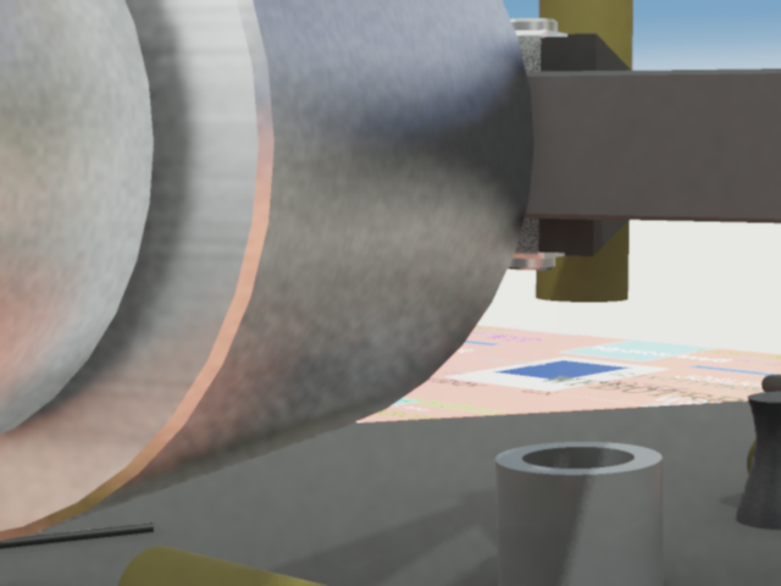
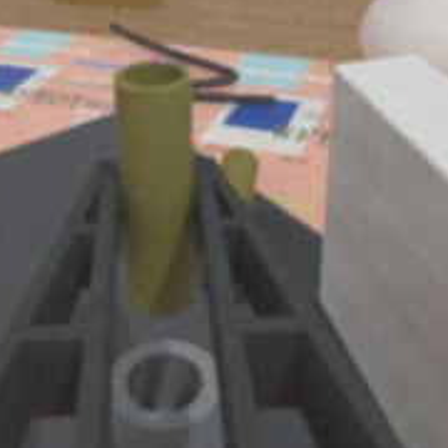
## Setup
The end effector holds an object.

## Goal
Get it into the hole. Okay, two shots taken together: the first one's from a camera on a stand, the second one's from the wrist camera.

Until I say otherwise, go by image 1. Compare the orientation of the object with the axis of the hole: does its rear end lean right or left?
Right
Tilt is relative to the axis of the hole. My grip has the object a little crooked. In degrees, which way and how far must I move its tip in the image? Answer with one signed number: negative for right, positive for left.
-2.1°
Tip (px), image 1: (581, 298)
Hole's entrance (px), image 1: (578, 457)
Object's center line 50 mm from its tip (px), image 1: (585, 10)
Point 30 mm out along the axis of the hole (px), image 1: (574, 288)
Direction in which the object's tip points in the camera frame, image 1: [0.00, 1.00, 0.09]
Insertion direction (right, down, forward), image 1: [0.03, 0.99, 0.10]
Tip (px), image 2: (161, 293)
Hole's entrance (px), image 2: (164, 381)
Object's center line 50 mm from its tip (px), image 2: (153, 105)
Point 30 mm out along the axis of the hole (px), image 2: (157, 291)
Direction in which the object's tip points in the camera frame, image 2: [0.04, 0.89, 0.45]
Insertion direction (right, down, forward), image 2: [0.07, 0.88, 0.47]
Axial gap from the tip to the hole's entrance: 28.1 mm
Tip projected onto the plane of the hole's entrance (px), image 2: (167, 377)
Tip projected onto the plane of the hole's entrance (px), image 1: (585, 456)
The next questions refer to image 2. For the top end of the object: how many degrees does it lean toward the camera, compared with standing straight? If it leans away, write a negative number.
-1.5°
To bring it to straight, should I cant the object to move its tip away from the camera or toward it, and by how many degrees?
Tip away from the camera, 1.5°
